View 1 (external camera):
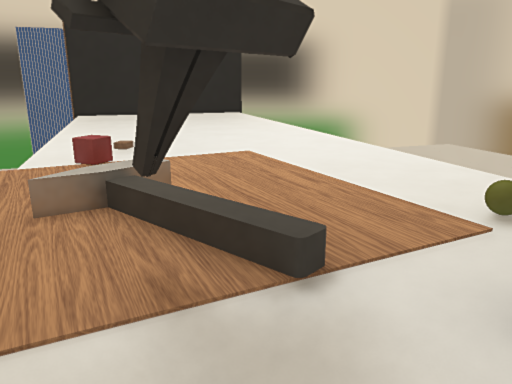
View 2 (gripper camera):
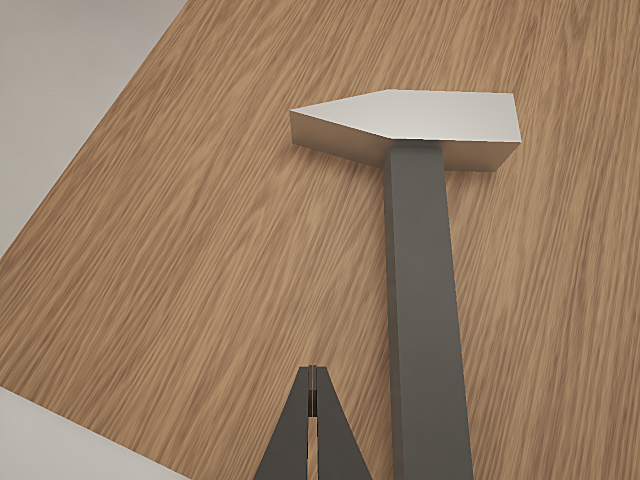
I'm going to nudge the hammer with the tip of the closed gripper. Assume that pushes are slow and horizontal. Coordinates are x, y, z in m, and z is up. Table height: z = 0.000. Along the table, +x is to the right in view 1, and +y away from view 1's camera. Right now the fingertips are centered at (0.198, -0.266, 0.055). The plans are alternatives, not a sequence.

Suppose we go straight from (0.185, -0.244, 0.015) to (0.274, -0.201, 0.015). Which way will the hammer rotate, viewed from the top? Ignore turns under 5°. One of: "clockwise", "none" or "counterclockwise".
counterclockwise

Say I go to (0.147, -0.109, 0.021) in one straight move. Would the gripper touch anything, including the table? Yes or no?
Yes

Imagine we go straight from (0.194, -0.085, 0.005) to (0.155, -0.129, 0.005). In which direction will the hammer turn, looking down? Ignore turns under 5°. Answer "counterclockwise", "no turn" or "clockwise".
no turn

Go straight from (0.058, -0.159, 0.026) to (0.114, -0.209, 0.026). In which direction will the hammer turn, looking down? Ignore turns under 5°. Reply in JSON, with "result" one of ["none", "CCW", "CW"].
{"result": "CCW"}

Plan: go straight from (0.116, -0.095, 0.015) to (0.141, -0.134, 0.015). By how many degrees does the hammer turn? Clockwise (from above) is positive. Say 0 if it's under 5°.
0

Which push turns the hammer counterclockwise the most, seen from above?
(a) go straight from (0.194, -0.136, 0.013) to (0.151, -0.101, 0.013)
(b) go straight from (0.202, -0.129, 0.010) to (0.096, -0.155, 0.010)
(a)
